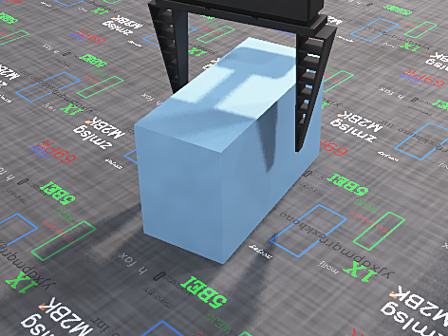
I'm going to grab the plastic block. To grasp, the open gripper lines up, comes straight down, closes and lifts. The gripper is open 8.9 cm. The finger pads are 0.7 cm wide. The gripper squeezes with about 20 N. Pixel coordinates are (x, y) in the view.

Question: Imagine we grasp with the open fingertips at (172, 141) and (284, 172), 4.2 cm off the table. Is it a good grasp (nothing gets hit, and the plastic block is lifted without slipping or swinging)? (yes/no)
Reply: yes
